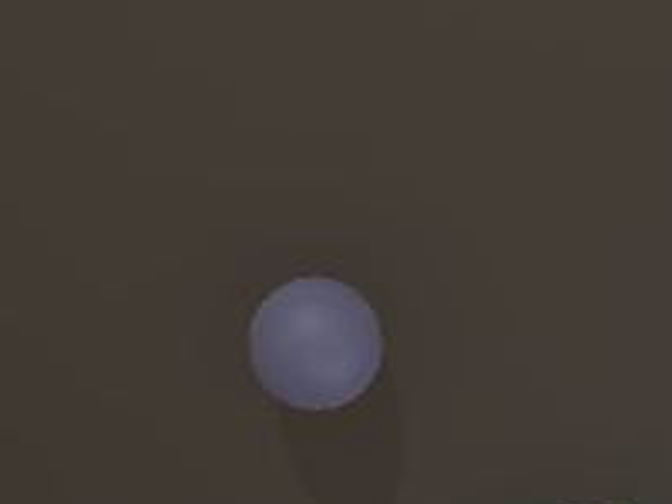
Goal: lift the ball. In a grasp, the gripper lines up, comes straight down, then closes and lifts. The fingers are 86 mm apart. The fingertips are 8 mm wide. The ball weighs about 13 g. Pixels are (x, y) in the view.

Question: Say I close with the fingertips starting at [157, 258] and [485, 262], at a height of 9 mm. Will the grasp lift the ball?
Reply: No.
